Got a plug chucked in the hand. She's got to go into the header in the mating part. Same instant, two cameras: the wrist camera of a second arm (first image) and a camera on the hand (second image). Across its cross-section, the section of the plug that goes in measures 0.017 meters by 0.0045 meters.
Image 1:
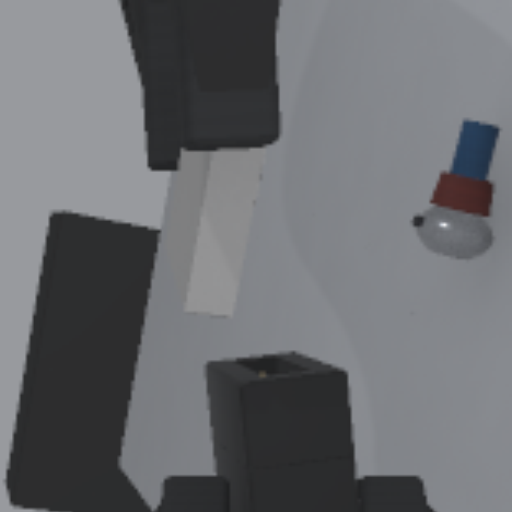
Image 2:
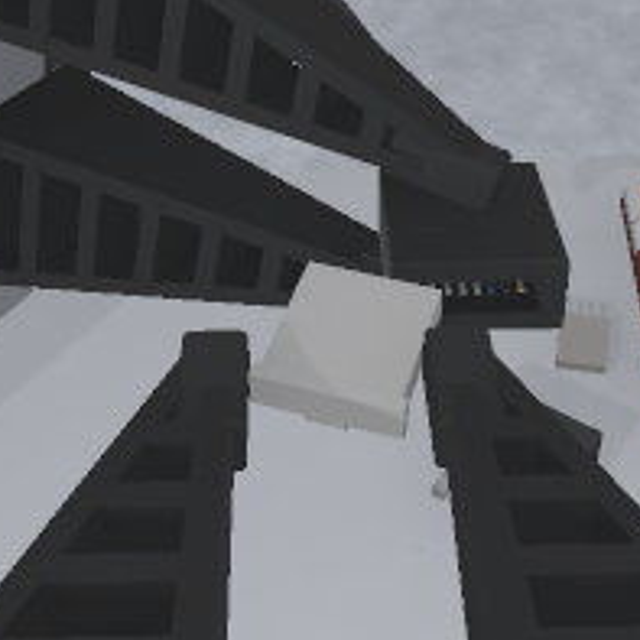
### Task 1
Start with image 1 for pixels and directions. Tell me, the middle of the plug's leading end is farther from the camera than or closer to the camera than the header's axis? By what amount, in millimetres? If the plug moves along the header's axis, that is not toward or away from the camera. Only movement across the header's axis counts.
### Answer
16.2 mm closer

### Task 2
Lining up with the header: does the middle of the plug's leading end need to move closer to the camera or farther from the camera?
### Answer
Farther

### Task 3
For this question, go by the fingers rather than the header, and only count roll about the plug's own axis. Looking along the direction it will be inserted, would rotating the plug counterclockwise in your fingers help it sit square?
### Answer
No

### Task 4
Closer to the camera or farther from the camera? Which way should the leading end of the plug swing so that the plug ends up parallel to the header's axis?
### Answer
Closer

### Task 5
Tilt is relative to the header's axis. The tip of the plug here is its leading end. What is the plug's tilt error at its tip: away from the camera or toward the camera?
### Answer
The tip is off by 18° away from the camera.

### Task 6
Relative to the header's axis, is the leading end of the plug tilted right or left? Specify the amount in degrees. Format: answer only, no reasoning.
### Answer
16° left

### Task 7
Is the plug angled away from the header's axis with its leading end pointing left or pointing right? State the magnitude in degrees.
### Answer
16° left

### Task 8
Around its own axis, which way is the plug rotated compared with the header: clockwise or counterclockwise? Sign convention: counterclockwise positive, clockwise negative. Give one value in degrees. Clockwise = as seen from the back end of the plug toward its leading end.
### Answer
-1
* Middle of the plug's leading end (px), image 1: (196, 282)
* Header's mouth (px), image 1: (270, 365)
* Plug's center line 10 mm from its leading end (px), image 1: (214, 183)
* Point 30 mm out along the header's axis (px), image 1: (243, 90)
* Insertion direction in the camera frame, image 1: [0.10, 0.98, 0.15]
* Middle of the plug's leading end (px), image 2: (375, 286)
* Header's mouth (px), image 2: (479, 298)
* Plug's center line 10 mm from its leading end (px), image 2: (351, 345)
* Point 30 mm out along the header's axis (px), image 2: (512, 444)
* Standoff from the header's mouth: 10.7 mm
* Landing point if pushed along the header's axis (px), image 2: (370, 241)
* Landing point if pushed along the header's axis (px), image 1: (208, 390)
